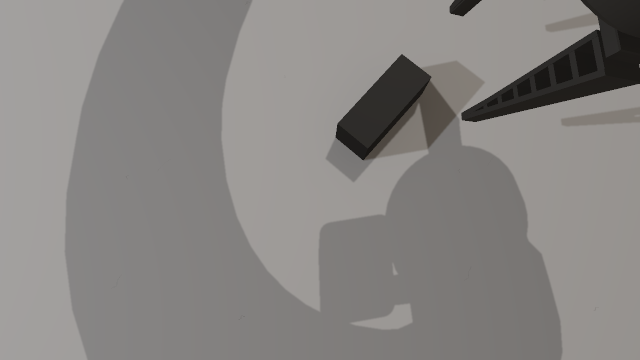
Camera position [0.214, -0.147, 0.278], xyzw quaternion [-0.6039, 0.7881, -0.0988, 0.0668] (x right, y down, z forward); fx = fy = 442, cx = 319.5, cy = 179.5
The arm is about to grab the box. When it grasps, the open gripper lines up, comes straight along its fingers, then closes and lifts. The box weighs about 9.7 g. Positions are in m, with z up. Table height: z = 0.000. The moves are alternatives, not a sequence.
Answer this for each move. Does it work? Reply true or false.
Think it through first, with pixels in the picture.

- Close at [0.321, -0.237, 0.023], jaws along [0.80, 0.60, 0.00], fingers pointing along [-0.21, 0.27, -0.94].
Open fingertips: [367, 53] and [449, 110]
Their height above the table: 0.023 m
Way in: clear.
The fingers overlap it by 0.005 m from their tips.
Width at the pads: 0.024 m
Once gripped, the pads press on it about 5° from head-on.
Weight: about 9.7 g
Center of mass: [382, 108]
The pads can hold that.
Answer: true

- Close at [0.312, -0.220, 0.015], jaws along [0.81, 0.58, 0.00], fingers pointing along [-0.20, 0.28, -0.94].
Open fingertips: [345, 76] and [424, 135]
Their height above the table: 0.015 m
Way in: clear.
The fingers overlap it by 0.013 m from their tips.
Width at the pads: 0.023 m
Once gripped, the pads press on it head-on.
Weight: about 9.7 g
Center of mass: [382, 108]
The pads can hold that.
Answer: true

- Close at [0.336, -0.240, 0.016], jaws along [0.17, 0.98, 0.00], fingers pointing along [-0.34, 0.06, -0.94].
Open fingertips: [355, 68] and [450, 60]
Their height above the table: 0.016 m
Way in: clear.
The fingers overlap it by 0.009 m from their tips.
They meet a corner or a slope.
That's too steep for friction to hold.
Answer: false
